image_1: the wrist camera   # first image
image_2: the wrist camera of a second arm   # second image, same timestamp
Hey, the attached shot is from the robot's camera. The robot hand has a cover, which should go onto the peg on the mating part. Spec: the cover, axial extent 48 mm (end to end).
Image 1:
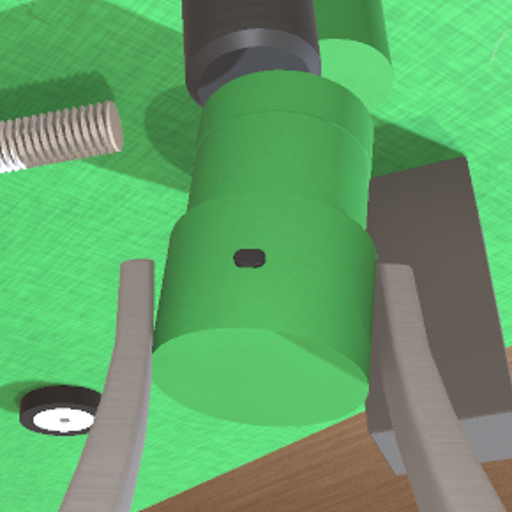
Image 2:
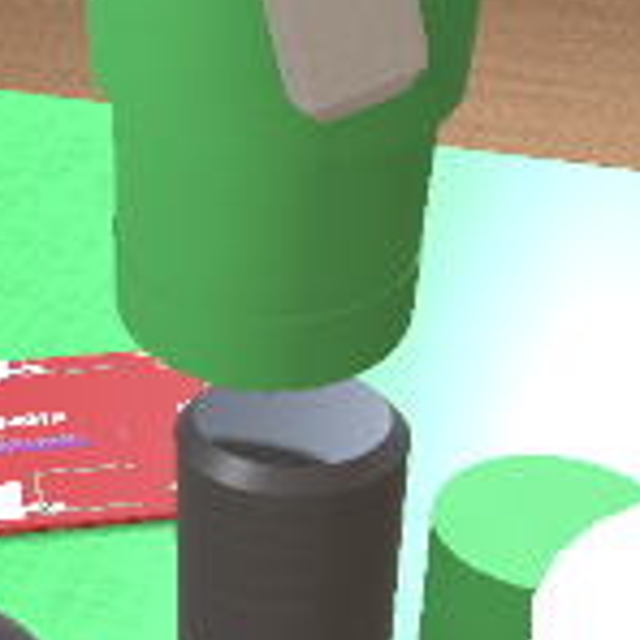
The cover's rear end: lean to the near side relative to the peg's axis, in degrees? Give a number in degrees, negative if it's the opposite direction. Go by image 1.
3
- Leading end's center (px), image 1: x=285, y=129
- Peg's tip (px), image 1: x=254, y=85
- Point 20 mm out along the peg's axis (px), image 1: x=262, y=180
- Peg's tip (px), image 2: x=292, y=413
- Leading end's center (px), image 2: x=264, y=297
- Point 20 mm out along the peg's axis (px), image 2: x=299, y=228
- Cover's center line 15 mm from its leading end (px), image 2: x=272, y=164
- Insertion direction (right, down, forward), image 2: [-0.01, 0.79, 0.62]
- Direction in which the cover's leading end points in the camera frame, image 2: [-0.04, 0.67, 0.74]
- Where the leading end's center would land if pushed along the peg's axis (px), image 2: x=262, y=394
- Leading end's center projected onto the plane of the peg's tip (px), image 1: x=280, y=78
